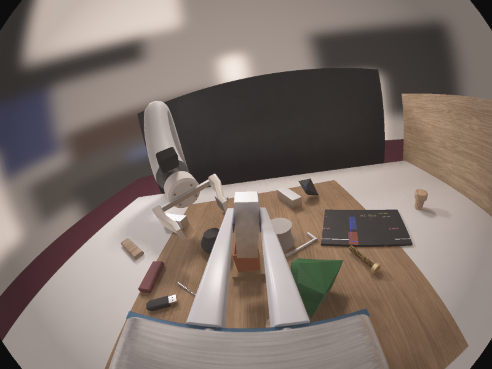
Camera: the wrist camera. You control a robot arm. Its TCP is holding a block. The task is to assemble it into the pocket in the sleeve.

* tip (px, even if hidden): (247, 251)
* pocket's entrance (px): (244, 246)
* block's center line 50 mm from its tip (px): (246, 215)
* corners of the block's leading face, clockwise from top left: (238, 245), (255, 245), (256, 257), (237, 258)
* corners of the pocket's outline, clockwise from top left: (235, 241), (254, 238), (254, 251), (234, 254)
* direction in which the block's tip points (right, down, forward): [0.01, 0.92, 0.39]
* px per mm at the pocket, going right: 0.8
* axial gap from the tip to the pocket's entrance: 13.1 mm
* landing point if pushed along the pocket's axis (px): (249, 259)
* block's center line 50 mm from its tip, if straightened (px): (237, 215)

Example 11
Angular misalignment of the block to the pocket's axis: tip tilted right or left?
left

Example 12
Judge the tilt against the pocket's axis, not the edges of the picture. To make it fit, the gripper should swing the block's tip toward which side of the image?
Right

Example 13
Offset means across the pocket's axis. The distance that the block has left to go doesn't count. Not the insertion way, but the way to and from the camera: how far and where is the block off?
25.3 mm too close to the camera

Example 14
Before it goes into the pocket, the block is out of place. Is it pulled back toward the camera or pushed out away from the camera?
Pulled back
